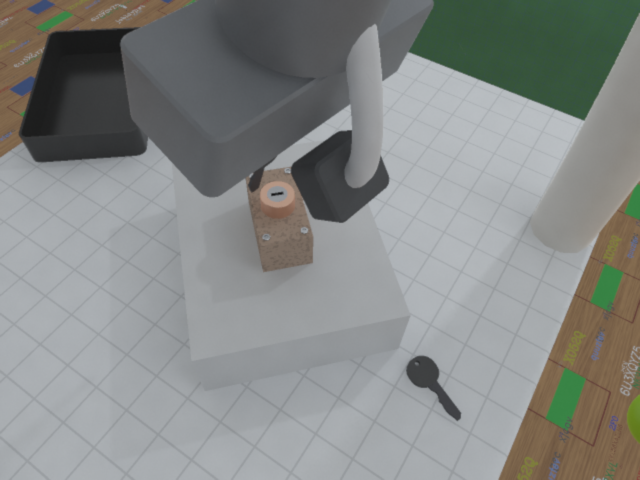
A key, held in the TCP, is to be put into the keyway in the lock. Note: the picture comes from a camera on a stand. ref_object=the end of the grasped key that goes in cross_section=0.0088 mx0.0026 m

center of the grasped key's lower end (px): (252, 190)
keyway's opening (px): (277, 193)
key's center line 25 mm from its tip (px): (256, 172)
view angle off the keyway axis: 41°
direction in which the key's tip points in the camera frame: [-0.24, 0.38, 0.89]
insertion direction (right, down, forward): [-0.03, 0.58, 0.81]
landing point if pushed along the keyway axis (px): (253, 201)
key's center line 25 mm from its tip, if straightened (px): (249, 165)

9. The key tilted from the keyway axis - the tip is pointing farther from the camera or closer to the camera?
farther

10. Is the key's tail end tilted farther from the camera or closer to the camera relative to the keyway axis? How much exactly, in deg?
closer, 14°

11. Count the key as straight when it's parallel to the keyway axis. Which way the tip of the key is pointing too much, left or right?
It points too much to the left.

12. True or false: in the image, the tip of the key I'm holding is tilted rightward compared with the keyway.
False

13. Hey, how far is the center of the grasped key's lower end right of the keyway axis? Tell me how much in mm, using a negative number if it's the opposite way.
-17

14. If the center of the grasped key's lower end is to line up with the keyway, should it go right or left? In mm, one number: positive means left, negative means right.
-17

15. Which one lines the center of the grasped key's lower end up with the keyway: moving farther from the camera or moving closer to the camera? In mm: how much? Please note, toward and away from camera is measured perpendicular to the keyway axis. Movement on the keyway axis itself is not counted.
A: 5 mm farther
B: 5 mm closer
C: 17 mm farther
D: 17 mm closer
A

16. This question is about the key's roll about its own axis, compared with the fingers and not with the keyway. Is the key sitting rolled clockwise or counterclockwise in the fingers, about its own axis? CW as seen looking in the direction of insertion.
clockwise
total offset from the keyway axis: 18 mm
